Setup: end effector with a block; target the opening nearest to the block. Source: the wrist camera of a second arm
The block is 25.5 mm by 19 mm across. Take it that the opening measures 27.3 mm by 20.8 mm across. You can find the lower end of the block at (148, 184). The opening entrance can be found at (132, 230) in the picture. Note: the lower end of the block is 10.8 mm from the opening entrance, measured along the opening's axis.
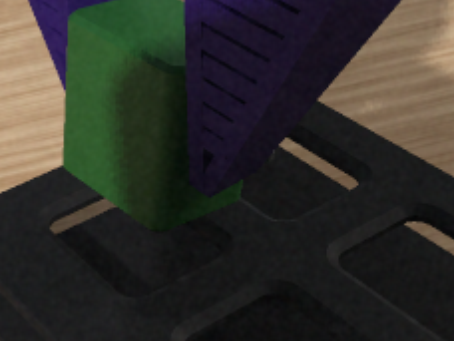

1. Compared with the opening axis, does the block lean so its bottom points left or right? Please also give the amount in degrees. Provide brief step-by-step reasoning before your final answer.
Bottom at (148, 184)
20 mm back along its center line: (161, 69)
If it were straight, that would be at (147, 74)
The difference has a component of 14.5 px right
At about 6.71 px/mm, that's 14.5 / 6.71 = 2.2 mm
Its back end leans asin(2.2 / 20) = 6° that way, so its bottom points left
=> Left, 6°
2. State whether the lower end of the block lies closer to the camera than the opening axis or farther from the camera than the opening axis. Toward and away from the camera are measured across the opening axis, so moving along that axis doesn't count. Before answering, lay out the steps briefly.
Bottom at (148, 184), opening at (132, 230)
Gap along the axis ≈ 10.8 mm
Pushed straight in, it lands at (149, 235)
Its miss has a component of 5.7 px closer to the camera
Scale that way ≈ 3.64 px/mm
Offset = 5.7 / 3.64 = 1.6 mm
=> Closer
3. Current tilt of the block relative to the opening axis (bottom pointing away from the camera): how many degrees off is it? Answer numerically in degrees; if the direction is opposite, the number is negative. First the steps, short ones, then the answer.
Bottom at (148, 184)
20 mm back along its center line: (161, 69)
If it were straight, that would be at (147, 74)
The difference has a component of 6.0 px farther from the camera
At about 3.38 px/mm, that's 6.0 / 3.38 = 1.8 mm
Its back end leans asin(1.8 / 20) = 5° that way, so its bottom points closer to the camera
=> -5
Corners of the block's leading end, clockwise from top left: (63, 168), (142, 141), (237, 201), (156, 234)
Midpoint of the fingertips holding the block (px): (156, 132)
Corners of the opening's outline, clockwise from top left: (41, 215), (134, 172), (230, 246), (130, 297)
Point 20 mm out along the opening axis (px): (129, 131)
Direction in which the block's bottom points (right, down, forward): [-0.03, 0.77, 0.64]
